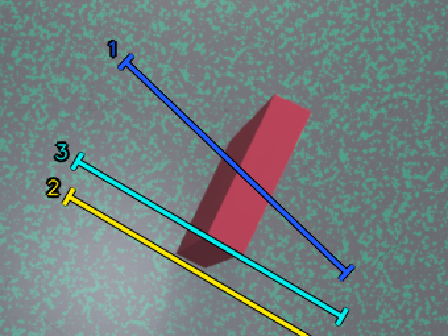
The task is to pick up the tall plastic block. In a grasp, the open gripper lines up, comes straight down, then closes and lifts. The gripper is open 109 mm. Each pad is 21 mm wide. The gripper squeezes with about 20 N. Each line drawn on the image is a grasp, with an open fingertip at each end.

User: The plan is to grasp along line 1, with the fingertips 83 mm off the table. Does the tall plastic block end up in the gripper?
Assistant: Yes
